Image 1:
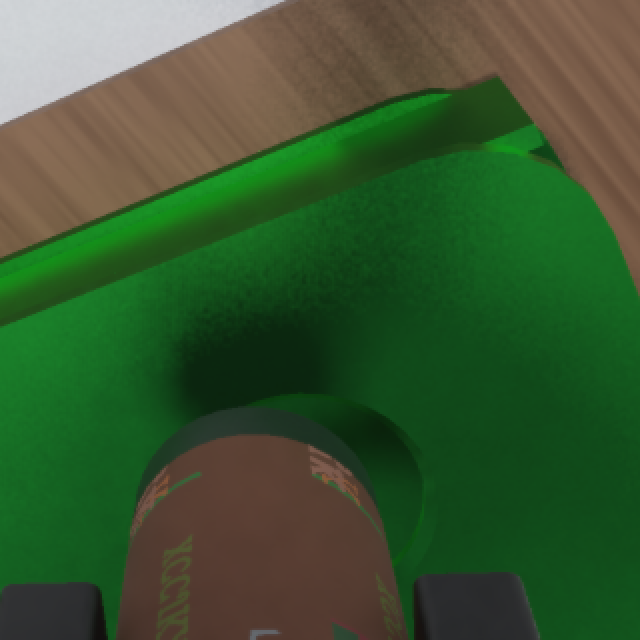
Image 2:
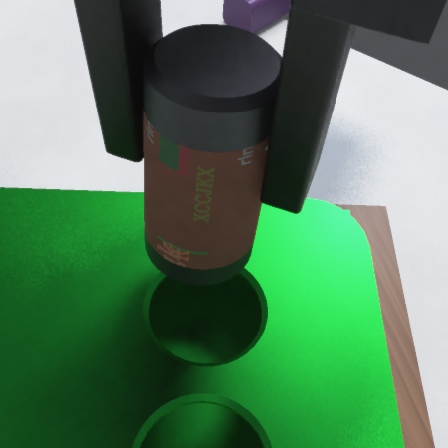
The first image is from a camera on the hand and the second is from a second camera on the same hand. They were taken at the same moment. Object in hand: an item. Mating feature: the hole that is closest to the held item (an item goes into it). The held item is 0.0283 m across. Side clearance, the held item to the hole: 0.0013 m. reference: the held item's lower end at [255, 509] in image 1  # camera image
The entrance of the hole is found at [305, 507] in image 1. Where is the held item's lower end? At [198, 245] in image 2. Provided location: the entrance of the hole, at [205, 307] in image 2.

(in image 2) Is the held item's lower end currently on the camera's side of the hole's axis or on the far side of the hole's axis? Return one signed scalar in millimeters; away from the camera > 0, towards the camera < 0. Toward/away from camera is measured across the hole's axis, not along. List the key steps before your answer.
Image 2: leading end at [198, 245], hole at [205, 307]
Image 1: leading end at [255, 509], hole at [305, 507]
Let g be the gap along the axis, d the offset away from image 2's camera, and s the offset to the right in image 2
s ≈ -2.9 mm
In image 2 it looks 16.1 mm out along the axis: 0.46 g + 0.89 d + 0.02 s = 16.1
In image 1 it looks -0.1 mm out along the axis: 0.59 g - 0.78 d - 0.23 s = -0.1
Solving: g = 13.5 mm, d = 11.2 mm
=> 11.2

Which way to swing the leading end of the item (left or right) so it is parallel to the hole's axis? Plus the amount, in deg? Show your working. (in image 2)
Leading end at [198, 245]
50 mm back along its center line: [214, 92]
If it were straight, that would be at [204, 106]
The difference has a component of 8.4 px right
At about 5.0 px/mm, that's 8.4 / 5.0 = 1.7 mm
Its back end leans asin(1.7 / 50) = 2° that way, so its leading end points left
=> Right, 2°
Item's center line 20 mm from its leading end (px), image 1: [259, 615]
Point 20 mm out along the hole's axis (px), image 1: [316, 615]
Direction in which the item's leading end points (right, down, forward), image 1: [0.09, -0.21, 0.97]
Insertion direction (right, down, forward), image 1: [0.09, -0.30, 0.95]
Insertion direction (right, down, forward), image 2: [-0.05, 0.60, 0.80]
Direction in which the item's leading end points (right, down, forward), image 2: [-0.08, 0.66, 0.75]
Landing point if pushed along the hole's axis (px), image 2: [197, 271]
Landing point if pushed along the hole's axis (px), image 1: [252, 444]
